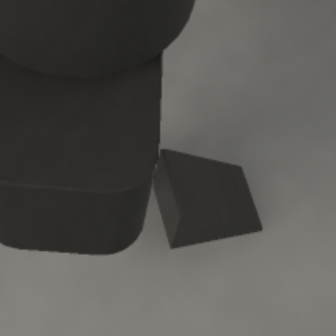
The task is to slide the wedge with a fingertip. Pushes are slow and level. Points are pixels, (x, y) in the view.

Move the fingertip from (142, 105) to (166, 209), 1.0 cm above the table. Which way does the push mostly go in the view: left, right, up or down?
down

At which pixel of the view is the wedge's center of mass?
(197, 199)

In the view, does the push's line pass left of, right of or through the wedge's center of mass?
Left of it

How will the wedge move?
It slides, and turns counterclockwise by about 45° (seen from above).
